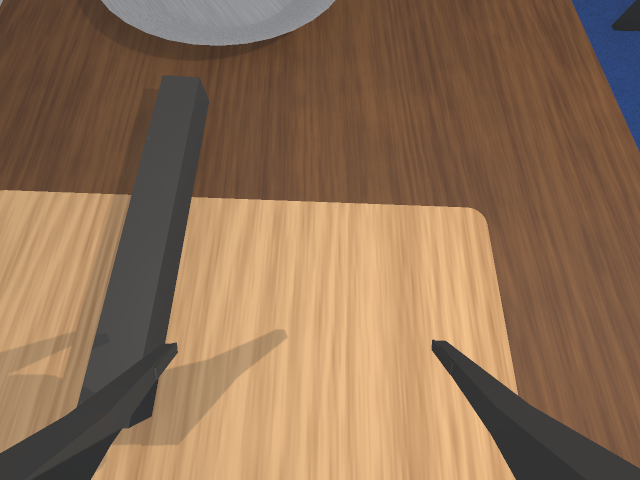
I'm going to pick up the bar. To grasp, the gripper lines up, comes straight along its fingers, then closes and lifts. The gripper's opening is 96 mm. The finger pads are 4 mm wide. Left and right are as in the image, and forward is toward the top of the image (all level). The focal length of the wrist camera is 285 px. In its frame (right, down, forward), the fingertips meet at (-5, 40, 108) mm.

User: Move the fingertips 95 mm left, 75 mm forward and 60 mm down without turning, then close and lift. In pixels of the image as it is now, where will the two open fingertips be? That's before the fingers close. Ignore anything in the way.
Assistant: (85, 219) and (237, 220)

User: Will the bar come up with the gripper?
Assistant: Yes.

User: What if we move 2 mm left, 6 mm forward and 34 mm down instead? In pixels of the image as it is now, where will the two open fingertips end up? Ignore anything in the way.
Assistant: (205, 332) and (399, 330)

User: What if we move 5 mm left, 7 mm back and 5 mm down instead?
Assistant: (165, 367) and (415, 364)

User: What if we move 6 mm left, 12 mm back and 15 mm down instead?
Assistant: (172, 378) and (405, 374)

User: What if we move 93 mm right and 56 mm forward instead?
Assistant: (410, 213) and (614, 215)

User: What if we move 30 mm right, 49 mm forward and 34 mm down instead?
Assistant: (274, 248) and (447, 248)

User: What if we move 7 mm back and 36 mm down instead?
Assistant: (207, 359) and (403, 357)
